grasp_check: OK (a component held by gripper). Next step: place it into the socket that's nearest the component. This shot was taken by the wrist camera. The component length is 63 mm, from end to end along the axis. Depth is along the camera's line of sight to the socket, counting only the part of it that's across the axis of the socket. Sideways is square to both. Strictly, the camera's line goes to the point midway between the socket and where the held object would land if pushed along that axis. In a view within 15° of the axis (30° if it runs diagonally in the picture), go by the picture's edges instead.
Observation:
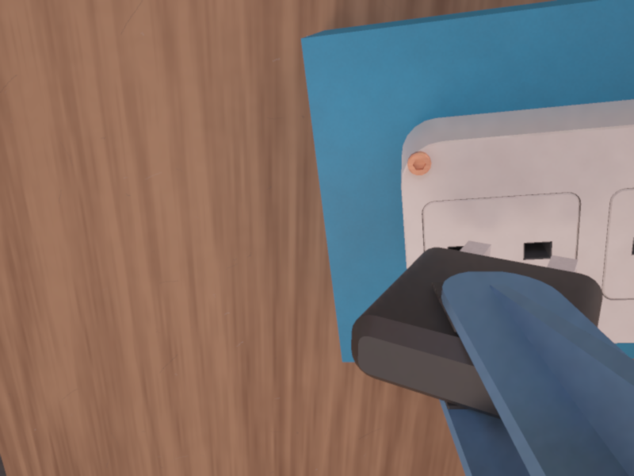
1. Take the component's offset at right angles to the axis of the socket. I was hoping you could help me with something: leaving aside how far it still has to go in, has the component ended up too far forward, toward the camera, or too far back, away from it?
forward
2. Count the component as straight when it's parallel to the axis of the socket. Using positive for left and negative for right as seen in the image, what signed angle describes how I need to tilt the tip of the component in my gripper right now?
18°
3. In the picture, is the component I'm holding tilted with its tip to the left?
No
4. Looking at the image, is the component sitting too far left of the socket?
No
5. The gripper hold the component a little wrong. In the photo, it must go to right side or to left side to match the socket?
Left side
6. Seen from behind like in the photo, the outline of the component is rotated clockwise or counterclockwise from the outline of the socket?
clockwise
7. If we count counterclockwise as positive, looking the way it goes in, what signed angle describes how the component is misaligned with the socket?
-6°
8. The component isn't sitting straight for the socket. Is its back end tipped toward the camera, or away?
Toward
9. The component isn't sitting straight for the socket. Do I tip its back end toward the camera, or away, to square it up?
Away
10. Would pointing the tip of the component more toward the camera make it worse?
No
